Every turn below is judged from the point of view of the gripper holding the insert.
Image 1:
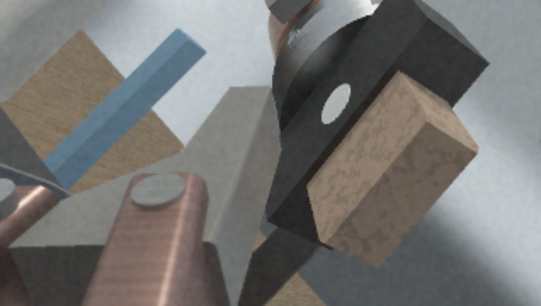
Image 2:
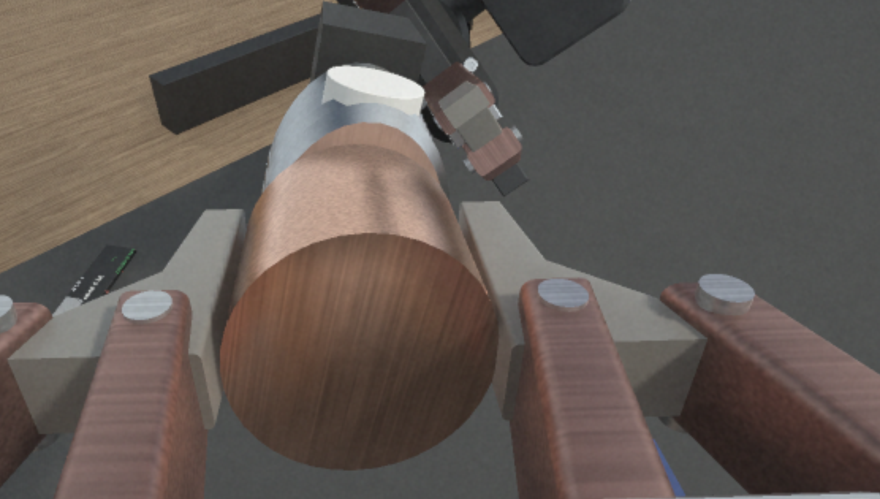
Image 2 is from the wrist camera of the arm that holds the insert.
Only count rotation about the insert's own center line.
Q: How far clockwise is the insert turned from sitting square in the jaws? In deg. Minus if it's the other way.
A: +12.6
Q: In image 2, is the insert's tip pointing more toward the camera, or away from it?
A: Away
